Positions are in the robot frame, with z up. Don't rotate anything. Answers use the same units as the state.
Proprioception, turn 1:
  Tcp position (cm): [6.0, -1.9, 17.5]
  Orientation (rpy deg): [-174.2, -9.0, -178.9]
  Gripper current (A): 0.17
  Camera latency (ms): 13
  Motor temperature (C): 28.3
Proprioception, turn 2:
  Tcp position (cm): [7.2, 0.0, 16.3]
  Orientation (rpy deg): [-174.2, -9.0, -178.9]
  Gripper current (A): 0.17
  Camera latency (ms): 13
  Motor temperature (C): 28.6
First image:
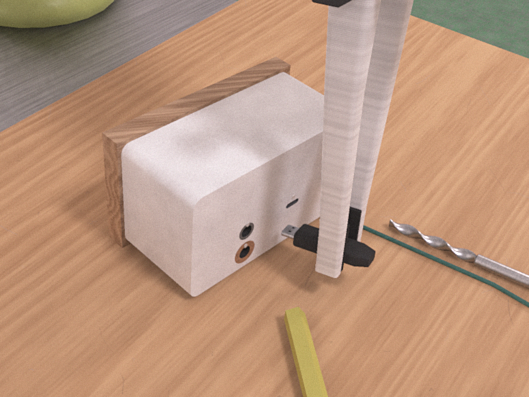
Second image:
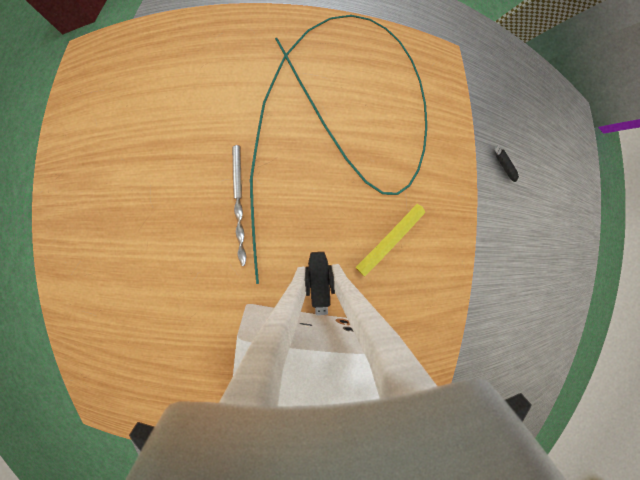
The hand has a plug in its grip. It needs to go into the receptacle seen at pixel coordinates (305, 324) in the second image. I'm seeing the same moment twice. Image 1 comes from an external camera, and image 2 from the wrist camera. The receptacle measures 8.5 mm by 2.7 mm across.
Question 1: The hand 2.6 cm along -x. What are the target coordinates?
[4.6, 0.0, 16.3]
